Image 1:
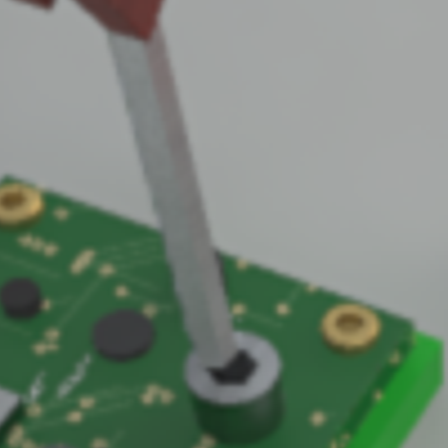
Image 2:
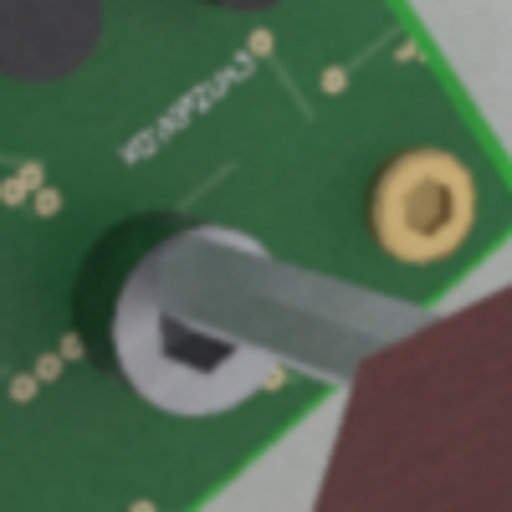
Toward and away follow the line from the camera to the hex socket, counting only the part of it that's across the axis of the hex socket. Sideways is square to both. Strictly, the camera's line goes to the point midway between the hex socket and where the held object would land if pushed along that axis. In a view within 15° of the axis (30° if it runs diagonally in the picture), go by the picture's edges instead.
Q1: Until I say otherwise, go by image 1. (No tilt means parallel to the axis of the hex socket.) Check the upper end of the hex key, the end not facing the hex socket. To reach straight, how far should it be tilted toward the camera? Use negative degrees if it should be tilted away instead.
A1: 2°

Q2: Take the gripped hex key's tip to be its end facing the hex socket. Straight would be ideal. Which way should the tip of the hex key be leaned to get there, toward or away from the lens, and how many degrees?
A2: Away from the lens, 2°

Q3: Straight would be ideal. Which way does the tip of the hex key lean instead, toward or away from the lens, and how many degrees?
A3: Toward the lens, 2°

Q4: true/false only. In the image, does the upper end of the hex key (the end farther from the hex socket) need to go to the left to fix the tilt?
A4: false

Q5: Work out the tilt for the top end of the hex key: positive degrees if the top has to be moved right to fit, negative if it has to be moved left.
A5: +2°

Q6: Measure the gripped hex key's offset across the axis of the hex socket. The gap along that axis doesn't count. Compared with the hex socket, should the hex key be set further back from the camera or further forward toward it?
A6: Further forward

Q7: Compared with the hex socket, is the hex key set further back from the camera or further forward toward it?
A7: Further back

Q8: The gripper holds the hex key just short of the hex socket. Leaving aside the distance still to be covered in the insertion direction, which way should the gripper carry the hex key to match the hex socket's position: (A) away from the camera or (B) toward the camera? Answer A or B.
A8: B

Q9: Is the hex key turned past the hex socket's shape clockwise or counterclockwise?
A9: clockwise

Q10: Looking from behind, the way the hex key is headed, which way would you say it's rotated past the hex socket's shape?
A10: Clockwise.

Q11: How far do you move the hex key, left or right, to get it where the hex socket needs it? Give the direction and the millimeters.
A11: 1.4 mm right

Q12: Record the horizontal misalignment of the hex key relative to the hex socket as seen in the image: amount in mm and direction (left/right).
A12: 1.4 mm left
